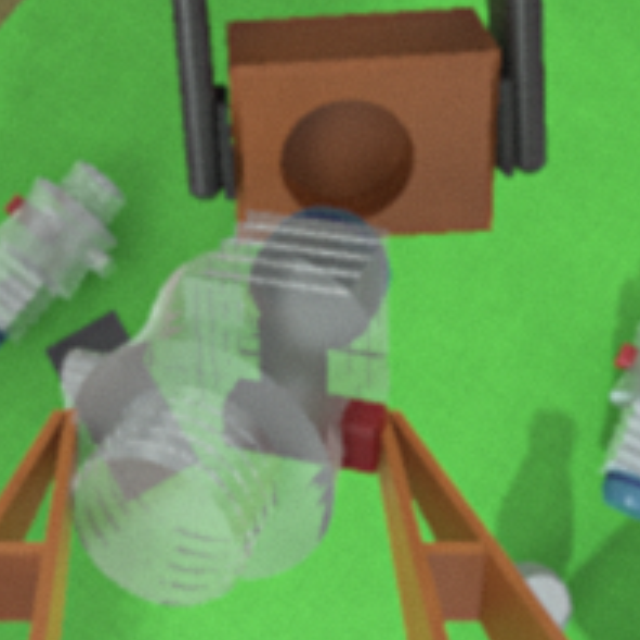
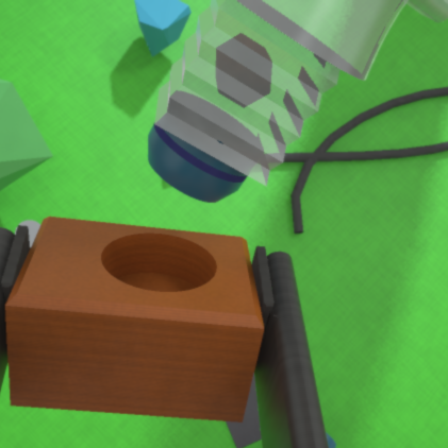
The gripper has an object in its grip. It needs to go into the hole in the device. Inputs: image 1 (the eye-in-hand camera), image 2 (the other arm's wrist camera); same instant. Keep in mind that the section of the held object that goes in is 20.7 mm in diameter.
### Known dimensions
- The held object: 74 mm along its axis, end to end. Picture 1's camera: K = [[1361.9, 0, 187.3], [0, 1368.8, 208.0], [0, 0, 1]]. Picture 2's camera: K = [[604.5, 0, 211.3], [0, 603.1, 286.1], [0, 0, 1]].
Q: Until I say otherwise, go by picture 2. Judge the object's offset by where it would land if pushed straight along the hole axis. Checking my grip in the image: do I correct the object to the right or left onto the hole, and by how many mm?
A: Left, 3.0 mm
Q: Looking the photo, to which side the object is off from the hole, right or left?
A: Right
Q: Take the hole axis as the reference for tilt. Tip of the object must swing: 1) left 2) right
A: 2
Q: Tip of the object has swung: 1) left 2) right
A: 1
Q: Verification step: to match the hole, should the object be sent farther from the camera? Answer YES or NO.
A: NO
